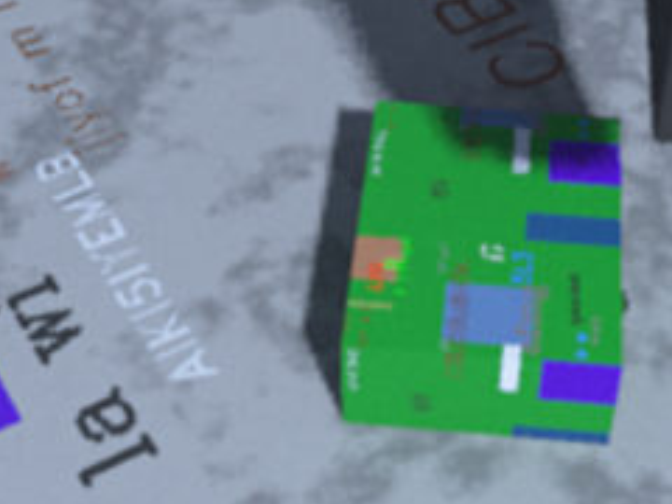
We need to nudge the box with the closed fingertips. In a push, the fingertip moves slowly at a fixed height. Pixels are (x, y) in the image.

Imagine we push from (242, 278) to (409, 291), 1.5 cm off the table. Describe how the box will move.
It slides, and turns counterclockwise by about 10° (seen from above).
